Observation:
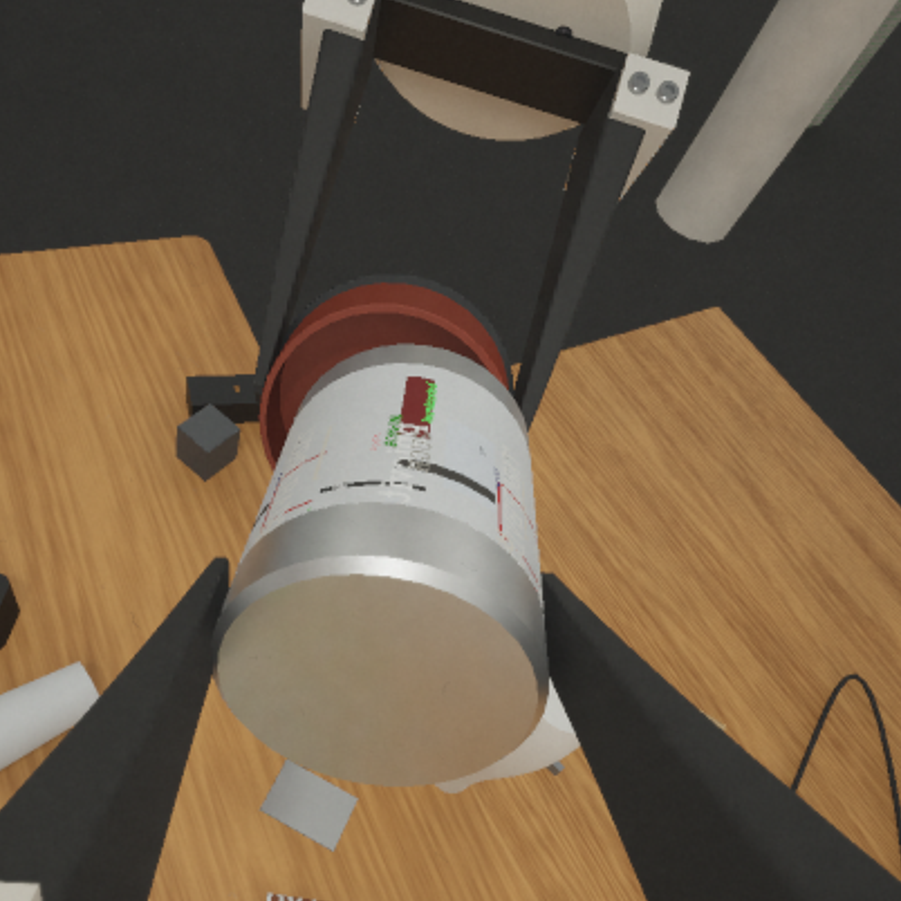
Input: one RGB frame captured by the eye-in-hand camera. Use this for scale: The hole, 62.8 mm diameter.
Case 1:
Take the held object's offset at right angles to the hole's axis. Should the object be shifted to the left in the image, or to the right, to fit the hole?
It should be shifted to the left.
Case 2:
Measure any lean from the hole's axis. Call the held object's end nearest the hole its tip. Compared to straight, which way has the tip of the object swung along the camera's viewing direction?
Toward the camera
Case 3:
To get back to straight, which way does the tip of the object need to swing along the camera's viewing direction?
Away from the camera
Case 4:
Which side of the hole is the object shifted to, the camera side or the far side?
The far side, 1.0 mm.
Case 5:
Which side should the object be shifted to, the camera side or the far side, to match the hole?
The camera side, 1.0 mm.
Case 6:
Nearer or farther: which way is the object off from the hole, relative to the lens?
Farther
